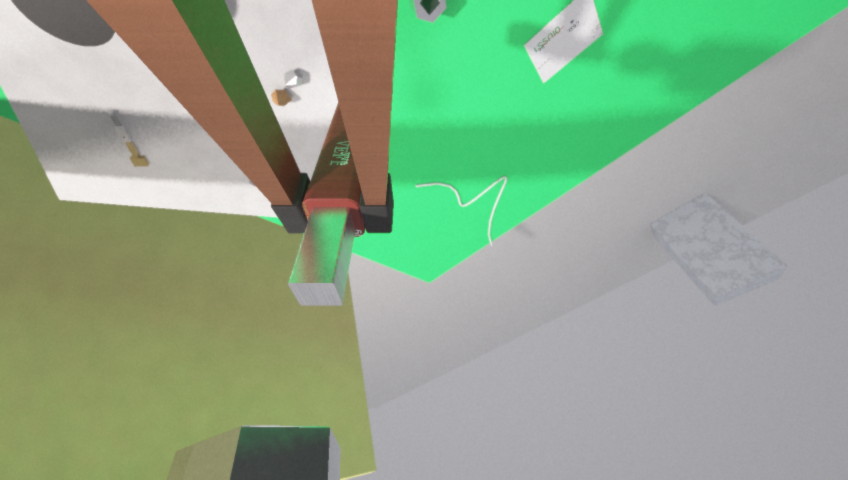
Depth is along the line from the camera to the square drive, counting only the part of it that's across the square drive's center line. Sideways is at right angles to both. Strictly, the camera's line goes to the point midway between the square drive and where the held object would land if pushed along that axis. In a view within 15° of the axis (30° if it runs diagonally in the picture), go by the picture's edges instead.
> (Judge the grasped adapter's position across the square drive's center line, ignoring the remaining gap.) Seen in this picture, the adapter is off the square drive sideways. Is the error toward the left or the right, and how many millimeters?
Toward the left, 2 mm
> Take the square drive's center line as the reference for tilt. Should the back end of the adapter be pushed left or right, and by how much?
Left, 7°
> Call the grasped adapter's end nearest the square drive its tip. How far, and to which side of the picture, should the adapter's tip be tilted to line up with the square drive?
7° to the right
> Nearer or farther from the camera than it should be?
nearer
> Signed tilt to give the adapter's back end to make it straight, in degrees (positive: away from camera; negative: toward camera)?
+8°
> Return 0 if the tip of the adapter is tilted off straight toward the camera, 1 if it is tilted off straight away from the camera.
1
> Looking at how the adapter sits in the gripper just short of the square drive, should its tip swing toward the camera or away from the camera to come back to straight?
Its tip should swing 8° toward the camera.
